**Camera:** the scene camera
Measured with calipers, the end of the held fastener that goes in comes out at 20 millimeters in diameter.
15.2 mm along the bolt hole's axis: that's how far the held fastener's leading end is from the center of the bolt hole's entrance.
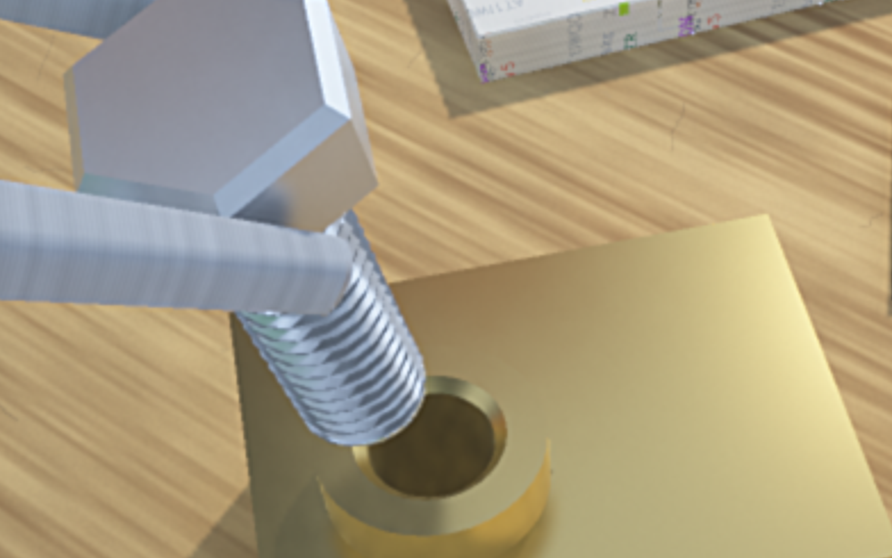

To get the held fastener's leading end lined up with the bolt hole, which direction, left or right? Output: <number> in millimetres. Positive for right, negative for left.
8.5
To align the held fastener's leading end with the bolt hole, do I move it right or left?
right
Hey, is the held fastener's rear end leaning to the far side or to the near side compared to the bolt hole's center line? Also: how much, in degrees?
7° to the near side
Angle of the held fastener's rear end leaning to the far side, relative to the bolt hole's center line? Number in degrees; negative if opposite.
-7
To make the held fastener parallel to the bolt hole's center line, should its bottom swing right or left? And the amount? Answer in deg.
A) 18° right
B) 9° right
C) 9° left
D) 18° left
C
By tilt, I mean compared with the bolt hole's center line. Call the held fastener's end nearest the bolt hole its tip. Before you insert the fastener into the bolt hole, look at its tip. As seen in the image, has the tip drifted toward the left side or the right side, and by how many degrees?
The right side, 9 degrees
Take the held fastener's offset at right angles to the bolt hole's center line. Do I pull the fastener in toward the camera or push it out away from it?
Push it out away from the camera, 0.8 mm.
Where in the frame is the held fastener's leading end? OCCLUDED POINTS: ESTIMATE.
(364, 390)
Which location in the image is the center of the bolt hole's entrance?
(430, 436)
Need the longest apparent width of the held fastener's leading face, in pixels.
121
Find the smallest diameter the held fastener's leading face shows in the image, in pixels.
101
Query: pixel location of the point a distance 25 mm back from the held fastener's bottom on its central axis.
(314, 299)
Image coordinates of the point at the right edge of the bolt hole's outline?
(493, 423)
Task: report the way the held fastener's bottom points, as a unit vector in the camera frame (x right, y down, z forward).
[0.15, 0.42, 0.90]
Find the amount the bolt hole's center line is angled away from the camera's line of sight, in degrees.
37
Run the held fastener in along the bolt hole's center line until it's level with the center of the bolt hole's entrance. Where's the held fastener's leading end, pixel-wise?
(377, 450)
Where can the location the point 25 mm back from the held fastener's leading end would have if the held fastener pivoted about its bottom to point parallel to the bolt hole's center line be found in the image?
(338, 276)
